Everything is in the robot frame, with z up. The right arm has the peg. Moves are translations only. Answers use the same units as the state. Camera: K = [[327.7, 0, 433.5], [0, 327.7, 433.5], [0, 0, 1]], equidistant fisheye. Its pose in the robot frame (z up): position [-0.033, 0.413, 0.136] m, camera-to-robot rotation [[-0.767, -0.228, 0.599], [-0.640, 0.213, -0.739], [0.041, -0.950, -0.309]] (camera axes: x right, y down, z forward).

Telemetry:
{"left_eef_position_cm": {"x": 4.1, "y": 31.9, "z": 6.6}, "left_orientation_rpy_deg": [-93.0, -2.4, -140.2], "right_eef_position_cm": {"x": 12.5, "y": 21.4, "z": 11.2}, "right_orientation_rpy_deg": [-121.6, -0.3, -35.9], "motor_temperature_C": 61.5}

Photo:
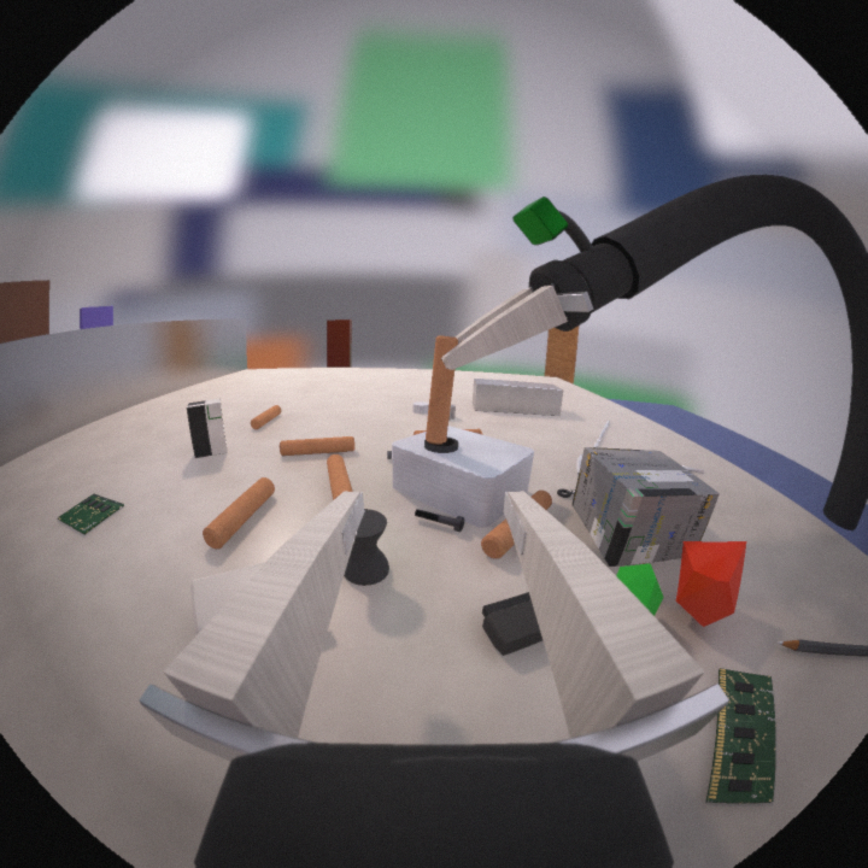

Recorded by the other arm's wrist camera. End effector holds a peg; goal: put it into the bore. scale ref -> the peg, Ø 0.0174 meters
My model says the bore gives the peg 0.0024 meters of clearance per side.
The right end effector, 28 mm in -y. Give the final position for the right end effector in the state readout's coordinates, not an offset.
{"x": 12.5, "y": 18.6, "z": 11.2}
